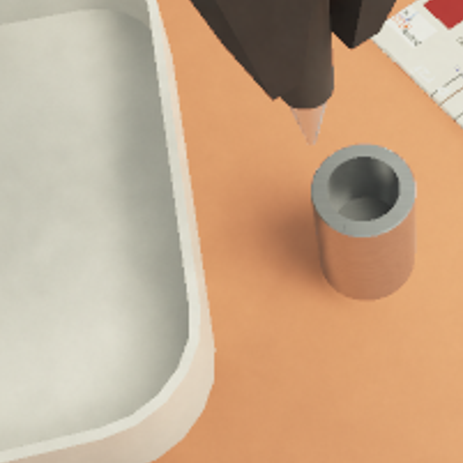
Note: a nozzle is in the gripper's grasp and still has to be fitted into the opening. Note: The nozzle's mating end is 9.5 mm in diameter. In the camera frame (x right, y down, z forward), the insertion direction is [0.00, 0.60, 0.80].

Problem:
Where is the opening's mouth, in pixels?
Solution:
[363, 188]
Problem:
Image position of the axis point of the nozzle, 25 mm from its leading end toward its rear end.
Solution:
[304, 75]
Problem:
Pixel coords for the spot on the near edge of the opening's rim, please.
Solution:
[366, 221]
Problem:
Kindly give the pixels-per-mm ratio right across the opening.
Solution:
4.2
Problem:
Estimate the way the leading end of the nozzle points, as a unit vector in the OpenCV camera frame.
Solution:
[-0.02, 0.59, 0.81]
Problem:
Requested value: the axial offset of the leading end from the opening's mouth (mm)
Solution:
33.6 mm
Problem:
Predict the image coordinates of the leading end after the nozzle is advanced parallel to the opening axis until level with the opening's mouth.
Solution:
[321, 215]
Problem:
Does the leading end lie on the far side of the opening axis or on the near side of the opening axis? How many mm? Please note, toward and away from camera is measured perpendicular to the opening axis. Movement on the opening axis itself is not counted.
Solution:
Near side, 6.0 mm
